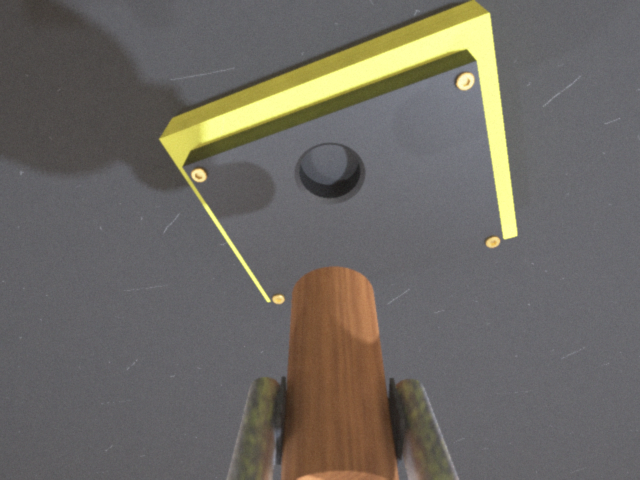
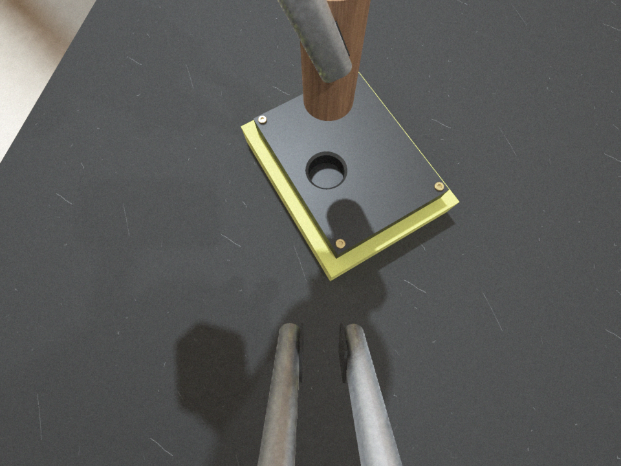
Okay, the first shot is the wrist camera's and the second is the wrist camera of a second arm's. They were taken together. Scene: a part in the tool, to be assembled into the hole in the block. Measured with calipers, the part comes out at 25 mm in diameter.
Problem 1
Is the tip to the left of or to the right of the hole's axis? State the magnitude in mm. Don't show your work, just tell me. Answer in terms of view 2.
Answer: 1.7 mm left
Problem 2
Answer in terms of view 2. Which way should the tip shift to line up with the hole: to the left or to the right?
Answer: Right
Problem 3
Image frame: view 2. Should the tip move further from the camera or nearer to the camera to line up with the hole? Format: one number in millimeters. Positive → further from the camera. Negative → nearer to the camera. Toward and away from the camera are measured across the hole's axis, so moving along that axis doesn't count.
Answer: 0.4
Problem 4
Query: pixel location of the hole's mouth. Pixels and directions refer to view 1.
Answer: (329,175)
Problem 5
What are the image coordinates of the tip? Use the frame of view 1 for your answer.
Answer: (332,296)
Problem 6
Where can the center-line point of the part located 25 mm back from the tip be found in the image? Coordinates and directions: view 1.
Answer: (335,365)
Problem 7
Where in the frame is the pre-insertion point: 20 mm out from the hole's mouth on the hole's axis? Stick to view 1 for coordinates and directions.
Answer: (330,200)
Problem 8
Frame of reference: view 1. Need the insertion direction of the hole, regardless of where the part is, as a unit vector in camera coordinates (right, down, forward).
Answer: [0.00, -0.64, 0.77]
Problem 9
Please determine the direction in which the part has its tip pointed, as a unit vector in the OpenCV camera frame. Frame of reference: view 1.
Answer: [-0.01, -0.64, 0.77]
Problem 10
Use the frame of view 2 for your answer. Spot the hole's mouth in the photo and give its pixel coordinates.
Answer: (326,170)
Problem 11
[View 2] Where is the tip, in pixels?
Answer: (328,99)
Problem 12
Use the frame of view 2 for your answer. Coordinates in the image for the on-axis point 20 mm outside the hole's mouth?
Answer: (327,156)
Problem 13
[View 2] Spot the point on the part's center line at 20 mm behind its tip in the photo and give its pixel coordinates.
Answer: (330,67)
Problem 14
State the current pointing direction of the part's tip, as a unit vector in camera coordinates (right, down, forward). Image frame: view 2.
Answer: [0.02, 0.28, 0.96]
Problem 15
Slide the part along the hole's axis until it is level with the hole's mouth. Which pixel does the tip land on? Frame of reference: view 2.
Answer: (324,170)
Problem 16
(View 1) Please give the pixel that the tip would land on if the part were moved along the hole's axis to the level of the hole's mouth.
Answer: (330,171)
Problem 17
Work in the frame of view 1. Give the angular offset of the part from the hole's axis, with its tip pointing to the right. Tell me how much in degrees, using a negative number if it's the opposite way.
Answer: -1
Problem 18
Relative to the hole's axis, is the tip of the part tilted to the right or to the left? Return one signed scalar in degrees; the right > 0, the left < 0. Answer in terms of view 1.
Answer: -1
